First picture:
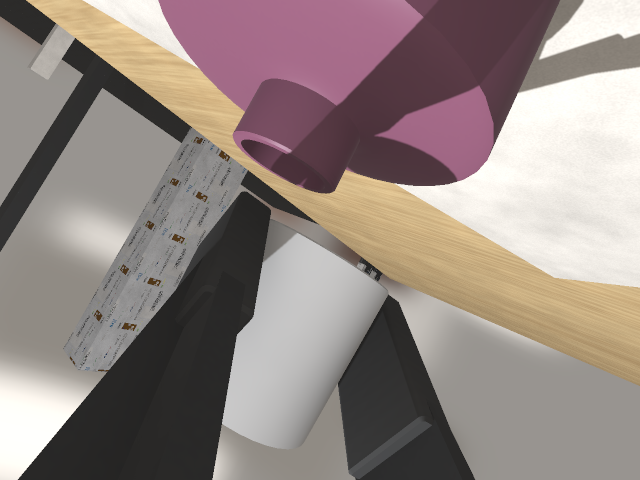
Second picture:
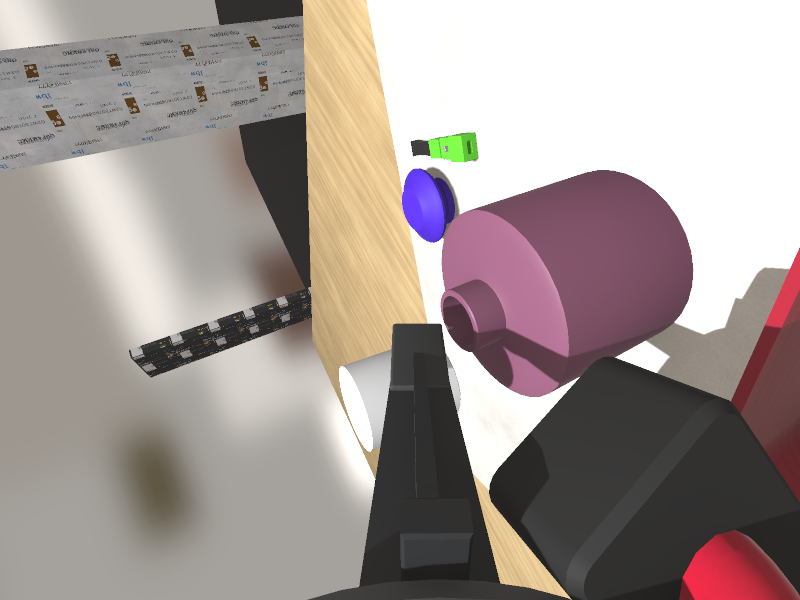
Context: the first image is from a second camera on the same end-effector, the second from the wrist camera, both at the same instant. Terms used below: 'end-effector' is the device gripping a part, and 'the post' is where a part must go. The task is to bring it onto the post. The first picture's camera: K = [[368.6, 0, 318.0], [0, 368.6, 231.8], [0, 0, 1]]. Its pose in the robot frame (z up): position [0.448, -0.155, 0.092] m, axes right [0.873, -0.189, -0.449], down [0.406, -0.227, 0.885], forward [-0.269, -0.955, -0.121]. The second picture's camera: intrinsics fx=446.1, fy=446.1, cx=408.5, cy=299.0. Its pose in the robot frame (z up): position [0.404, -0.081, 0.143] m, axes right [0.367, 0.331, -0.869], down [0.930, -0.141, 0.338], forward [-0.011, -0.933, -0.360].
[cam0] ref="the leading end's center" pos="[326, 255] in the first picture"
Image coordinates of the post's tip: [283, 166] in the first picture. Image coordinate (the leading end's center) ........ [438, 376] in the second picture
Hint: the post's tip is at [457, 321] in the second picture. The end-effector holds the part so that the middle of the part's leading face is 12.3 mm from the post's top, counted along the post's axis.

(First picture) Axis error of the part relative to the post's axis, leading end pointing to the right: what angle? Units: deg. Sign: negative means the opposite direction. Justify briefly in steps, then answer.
Leading end at [326, 255]
30 mm back along its center line: [246, 388]
If it were straight, that would be at [257, 394]
The difference has a component of 12.0 px to the left
At about 5.15 px/mm, that's 12.0 / 5.15 = 2.3 mm
Its tail end leans asin(2.3 / 30) = 4° that way, so its leading end points to the right
=> 4

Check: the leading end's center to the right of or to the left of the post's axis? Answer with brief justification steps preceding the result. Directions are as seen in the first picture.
Leading end at [326, 255], post at [283, 166]
Gap along the axis ≈ 12.3 mm
Pushed straight on, it lands at [353, 202]
Its miss has a component of 78.7 px to the right
Scale that way ≈ 4.85 px/mm
Offset = 78.7 / 4.85 = 16.2 mm
=> Right
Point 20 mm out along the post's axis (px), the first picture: [236, 253]
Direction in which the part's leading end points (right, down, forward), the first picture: [0.52, -0.85, 0.12]
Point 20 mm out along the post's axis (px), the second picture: [408, 342]
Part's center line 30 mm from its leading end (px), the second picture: [359, 406]
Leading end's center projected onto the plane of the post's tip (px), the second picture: [467, 362]
